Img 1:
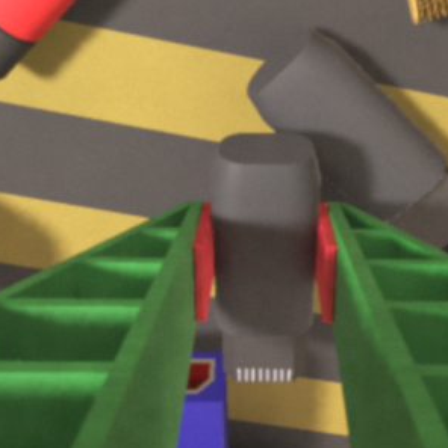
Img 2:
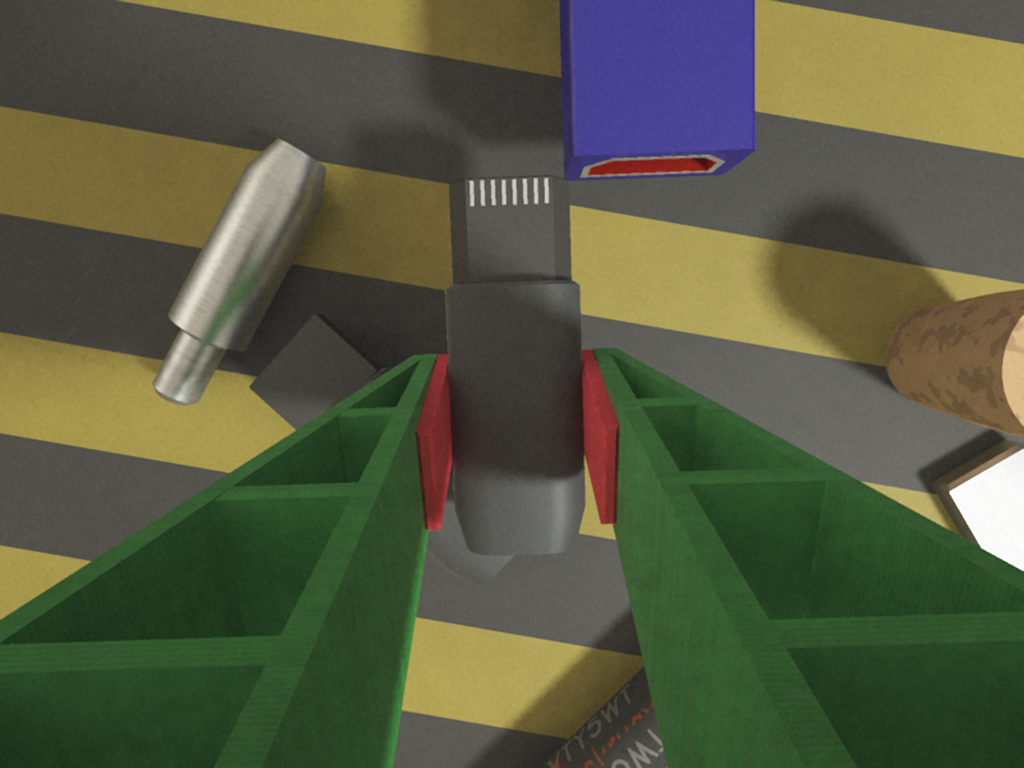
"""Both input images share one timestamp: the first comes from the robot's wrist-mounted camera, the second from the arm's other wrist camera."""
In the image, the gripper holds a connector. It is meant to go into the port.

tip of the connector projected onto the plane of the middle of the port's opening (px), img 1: (264, 373)
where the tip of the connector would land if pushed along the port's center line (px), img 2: (508, 173)
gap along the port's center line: 1.4 mm
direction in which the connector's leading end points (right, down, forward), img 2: [-0.03, -1.00, -0.09]
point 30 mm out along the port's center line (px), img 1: (157, 268)
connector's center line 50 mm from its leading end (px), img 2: (520, 509)
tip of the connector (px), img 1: (264, 369)
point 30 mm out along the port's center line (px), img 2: (656, 369)
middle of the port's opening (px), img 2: (652, 166)
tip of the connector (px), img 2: (508, 182)
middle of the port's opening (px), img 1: (167, 376)
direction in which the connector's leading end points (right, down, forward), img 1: [0.00, 0.78, 0.62]
